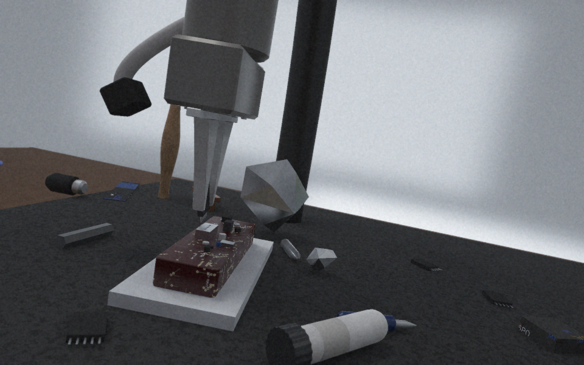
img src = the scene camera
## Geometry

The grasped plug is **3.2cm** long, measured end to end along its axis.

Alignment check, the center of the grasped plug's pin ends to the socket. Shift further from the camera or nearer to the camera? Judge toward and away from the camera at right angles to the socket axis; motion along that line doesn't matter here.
Nearer
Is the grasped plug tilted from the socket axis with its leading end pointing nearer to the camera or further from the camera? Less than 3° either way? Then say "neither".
Further
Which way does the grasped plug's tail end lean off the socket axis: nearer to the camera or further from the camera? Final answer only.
Nearer
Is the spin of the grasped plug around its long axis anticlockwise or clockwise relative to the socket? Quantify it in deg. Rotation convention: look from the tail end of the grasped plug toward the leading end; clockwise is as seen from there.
0.0°
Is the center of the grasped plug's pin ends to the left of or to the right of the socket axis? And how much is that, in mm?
Left, 4.2 mm
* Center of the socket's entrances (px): [207, 227]
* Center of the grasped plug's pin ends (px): [203, 219]
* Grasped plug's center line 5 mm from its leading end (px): [203, 213]
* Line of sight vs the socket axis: 74.5°
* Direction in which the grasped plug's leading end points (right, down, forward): [-0.07, 0.94, 0.33]
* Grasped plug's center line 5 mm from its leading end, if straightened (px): [204, 213]
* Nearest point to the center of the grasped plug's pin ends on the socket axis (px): [208, 223]
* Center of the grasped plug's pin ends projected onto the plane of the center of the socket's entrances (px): [203, 222]
